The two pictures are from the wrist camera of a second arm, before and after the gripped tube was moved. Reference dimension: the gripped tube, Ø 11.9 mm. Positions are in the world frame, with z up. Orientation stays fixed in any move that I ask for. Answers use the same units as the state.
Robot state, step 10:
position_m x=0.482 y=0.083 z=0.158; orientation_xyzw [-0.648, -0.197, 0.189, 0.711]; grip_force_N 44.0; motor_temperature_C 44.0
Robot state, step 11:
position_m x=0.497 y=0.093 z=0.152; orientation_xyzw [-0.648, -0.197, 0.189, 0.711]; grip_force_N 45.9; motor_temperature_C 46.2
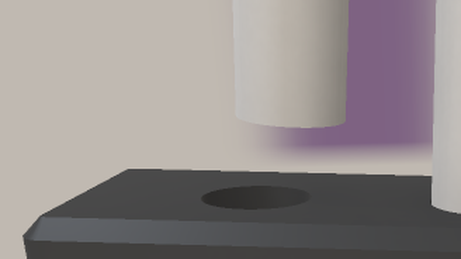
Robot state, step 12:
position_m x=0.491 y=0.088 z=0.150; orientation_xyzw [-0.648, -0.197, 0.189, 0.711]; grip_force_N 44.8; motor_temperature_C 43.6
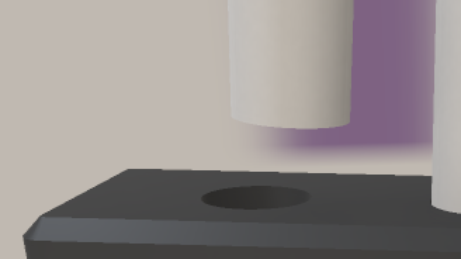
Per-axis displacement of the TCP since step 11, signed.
x=-0.006 y=-0.005 z=-0.002
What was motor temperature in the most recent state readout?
43.6 C
